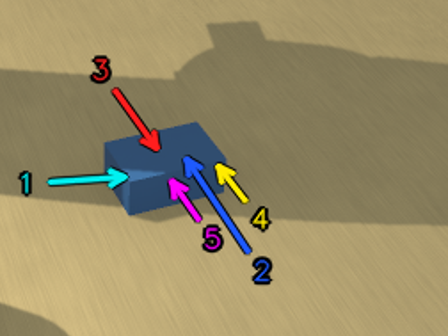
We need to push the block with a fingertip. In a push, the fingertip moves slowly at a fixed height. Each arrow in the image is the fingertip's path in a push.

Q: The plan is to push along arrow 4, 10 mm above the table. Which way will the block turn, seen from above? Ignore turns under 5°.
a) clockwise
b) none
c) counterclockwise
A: c

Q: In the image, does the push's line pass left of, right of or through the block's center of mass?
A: Right of it

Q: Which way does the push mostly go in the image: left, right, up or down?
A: up
